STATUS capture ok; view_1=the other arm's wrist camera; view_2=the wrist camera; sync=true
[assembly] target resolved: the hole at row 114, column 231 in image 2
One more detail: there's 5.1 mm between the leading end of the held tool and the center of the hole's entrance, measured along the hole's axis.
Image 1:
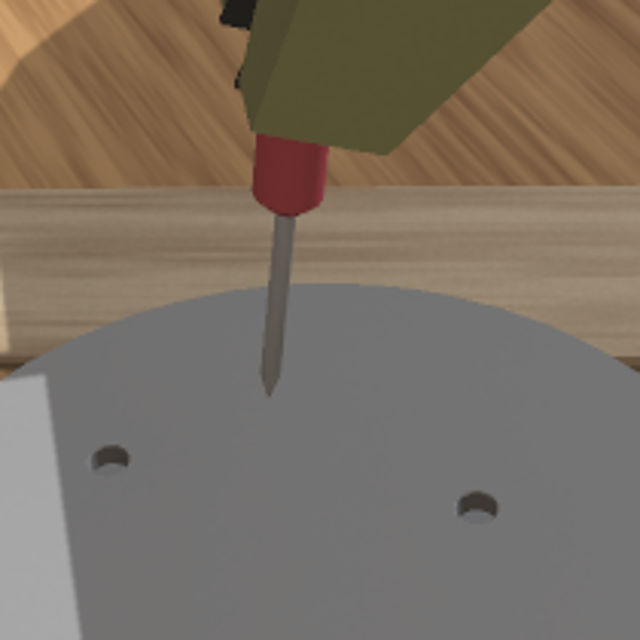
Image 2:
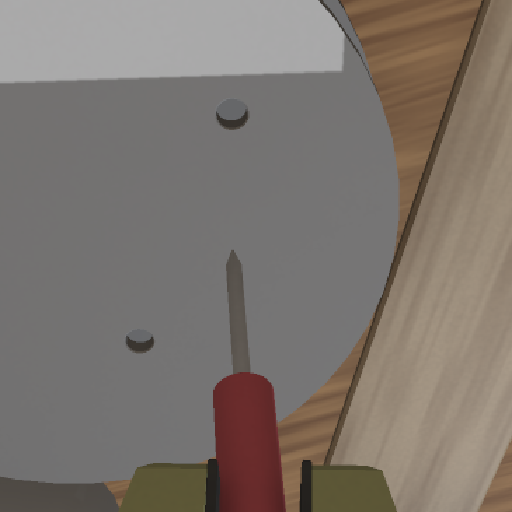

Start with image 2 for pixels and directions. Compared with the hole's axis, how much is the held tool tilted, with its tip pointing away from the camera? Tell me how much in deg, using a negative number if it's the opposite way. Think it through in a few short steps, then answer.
If it were straight, the held tool would be seen about 31° from end-on
It's seen about 40° from end-on
Its tail end leans 40 - 31 = 9° further from the camera, so its tip points nearer to the camera
=> -9
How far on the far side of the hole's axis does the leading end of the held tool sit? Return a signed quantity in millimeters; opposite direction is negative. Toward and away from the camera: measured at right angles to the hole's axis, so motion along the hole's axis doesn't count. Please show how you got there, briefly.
Image 2: tip at x=232, y=250, hole at x=231, y=114
Image 1: tip at x=268, y=397, hole at x=108, y=460
Let g be the gap along the axis, d the offset away from image 2's camera, and s the offset to the right in image 2
s ≈ -0.9 mm
In image 2 it looks 16.4 mm out along the axis: 0.41 g + 0.91 d + 0.01 s = 16.4
In image 1 it looks 3.4 mm out along the axis: 0.71 g + 0.02 d + 0.7 s = 3.4
Solving: g = 5.2 mm, d = 15.7 mm
=> 15.7
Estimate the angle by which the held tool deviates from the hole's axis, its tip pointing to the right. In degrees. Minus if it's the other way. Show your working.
Tip at x=232, y=250
30 mm back along its center line: x=246, y=435
If it were straight, that would be at x=241, y=404
The difference has a component of 3.3 px to the right
At about 9.84 px/mm, that's 3.3 / 9.84 = 0.3 mm
Its tail end leans asin(0.3 / 30) = 1° that way, so its tip points to the left
=> -1
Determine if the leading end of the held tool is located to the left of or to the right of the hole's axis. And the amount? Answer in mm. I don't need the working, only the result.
Left, 0.9 mm
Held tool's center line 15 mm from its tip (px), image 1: x=280, y=271
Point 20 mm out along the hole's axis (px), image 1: x=86, y=299
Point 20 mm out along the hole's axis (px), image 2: x=237, y=194
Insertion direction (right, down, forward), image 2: [-0.07, -0.58, 0.81]
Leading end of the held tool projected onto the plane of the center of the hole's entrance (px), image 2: x=231, y=229
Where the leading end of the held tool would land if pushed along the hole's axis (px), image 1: x=272, y=437
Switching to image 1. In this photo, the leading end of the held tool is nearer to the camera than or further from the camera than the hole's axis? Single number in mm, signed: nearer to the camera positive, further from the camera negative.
-0.3
